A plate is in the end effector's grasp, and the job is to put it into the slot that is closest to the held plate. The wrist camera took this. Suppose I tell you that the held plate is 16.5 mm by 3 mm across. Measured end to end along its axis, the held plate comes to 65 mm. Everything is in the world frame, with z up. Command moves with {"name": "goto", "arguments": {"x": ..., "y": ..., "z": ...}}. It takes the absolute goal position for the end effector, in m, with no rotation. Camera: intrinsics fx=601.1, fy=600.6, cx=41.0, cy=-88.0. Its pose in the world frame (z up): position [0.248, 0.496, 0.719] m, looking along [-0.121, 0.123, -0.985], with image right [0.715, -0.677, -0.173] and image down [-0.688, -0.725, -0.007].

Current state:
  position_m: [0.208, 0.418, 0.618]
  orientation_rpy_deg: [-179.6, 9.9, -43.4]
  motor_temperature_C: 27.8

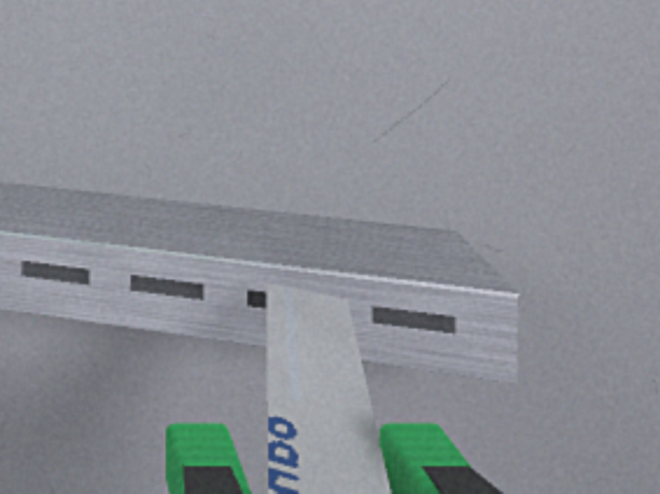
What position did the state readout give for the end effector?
[0.208, 0.418, 0.618]
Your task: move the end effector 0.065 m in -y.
{"name": "goto", "arguments": {"x": 0.208, "y": 0.353, "z": 0.618}}
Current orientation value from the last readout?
[-179.6, 9.9, -43.4]
